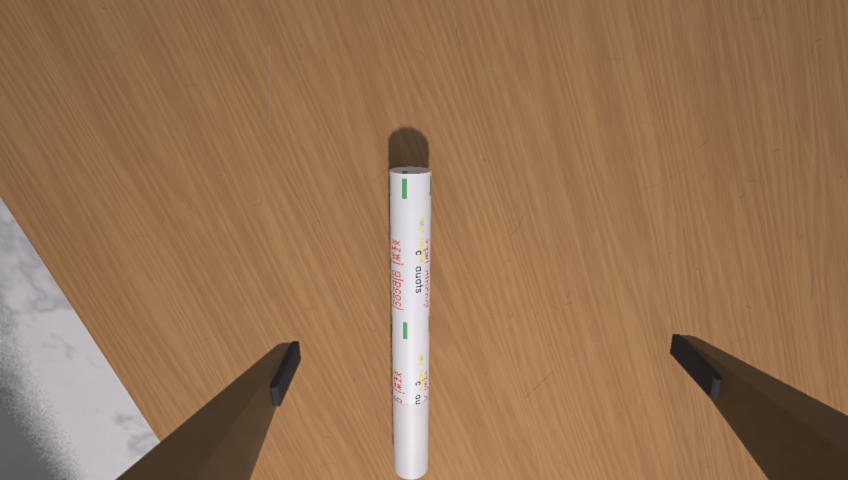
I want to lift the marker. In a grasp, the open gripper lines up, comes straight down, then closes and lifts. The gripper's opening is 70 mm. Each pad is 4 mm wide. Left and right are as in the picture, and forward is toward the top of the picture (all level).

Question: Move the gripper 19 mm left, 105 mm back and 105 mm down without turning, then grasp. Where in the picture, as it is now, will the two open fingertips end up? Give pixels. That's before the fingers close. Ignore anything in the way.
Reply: [333, 430] and [485, 428]

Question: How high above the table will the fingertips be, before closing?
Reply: 8 mm

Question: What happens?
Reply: It's held firmly, and lifts cleanly.
